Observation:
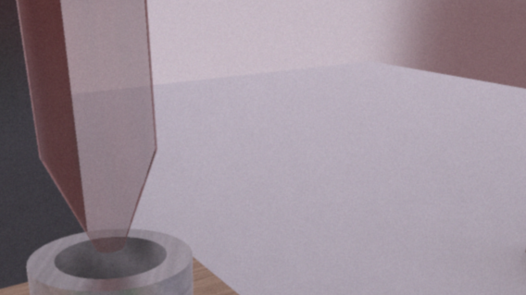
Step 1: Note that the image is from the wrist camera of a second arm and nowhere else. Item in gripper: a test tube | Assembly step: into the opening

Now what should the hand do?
It's lined up and straight, so guide it straight in.
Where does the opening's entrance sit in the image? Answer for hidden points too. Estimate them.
(111, 256)
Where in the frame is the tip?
(109, 247)
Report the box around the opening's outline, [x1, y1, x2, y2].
[54, 236, 166, 279]
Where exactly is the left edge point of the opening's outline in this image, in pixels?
(54, 260)
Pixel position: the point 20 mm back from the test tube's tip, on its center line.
(98, 143)
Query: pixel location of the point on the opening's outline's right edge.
(166, 251)
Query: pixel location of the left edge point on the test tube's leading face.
(96, 249)
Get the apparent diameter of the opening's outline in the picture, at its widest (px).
113
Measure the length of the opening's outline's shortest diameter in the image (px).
42
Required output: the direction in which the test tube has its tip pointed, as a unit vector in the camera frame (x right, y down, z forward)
[0.03, 0.93, 0.37]
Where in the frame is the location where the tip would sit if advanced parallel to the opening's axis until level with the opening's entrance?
(110, 255)
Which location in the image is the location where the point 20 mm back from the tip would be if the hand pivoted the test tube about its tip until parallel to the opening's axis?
(102, 143)
